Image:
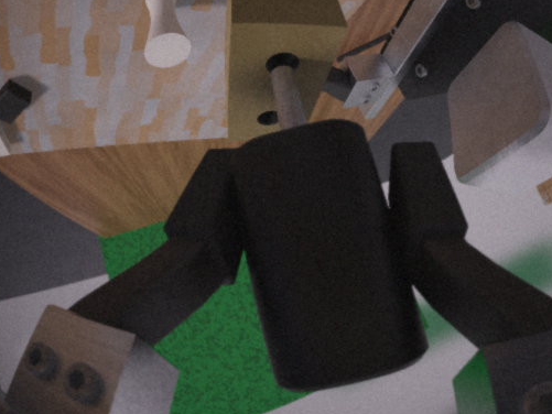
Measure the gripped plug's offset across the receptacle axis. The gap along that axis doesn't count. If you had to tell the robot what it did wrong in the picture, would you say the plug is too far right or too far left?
I'd say it's too far right.
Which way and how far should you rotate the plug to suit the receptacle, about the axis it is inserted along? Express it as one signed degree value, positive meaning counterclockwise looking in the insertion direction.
-19.4°
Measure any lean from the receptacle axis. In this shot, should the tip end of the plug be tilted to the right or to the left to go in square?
It should be tilted to the right.
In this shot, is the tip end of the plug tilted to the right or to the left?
It's tilted to the left.
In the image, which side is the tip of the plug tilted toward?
Left
